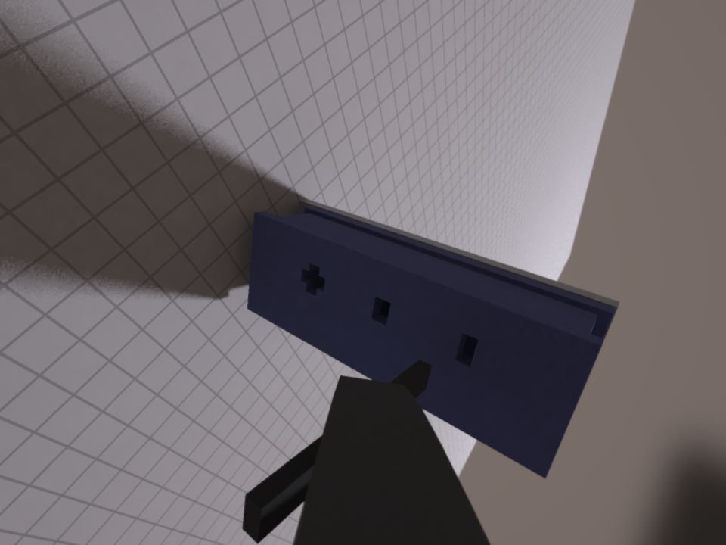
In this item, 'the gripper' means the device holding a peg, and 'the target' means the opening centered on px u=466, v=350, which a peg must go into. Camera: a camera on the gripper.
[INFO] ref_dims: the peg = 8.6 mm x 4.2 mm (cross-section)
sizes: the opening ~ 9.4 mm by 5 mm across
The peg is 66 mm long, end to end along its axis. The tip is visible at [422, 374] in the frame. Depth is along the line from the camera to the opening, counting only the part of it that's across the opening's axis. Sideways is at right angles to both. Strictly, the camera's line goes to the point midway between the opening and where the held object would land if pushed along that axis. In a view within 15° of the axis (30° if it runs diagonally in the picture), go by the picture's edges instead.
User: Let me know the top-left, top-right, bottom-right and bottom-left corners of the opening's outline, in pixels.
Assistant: [462, 333], [477, 340], [469, 367], [454, 359]
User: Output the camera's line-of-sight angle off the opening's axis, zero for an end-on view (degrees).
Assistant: 31°
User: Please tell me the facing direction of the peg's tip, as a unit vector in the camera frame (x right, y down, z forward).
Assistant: [0.58, -0.19, 0.79]
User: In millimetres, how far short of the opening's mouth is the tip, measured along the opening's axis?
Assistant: 8.3 mm
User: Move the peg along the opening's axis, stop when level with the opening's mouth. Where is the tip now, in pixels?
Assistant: [434, 364]
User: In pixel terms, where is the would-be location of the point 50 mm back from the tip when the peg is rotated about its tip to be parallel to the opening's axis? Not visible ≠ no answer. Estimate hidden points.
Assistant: [311, 468]
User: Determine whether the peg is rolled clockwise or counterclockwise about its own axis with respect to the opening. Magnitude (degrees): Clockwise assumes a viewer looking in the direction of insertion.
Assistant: 0°
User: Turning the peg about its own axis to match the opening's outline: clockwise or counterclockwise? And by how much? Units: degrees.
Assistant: 0°
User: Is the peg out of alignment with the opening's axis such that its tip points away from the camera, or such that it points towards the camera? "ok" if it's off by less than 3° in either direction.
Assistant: ok
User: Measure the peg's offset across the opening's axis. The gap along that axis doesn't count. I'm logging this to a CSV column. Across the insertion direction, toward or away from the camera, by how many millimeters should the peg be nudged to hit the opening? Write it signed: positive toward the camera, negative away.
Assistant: 12.2
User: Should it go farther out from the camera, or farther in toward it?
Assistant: Farther in toward the camera, 12.2 mm.
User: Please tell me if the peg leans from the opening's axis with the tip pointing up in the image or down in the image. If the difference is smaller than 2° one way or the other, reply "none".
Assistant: none
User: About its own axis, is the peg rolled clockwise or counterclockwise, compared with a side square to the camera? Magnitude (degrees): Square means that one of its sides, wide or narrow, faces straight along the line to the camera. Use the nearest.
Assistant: Counterclockwise, 29°
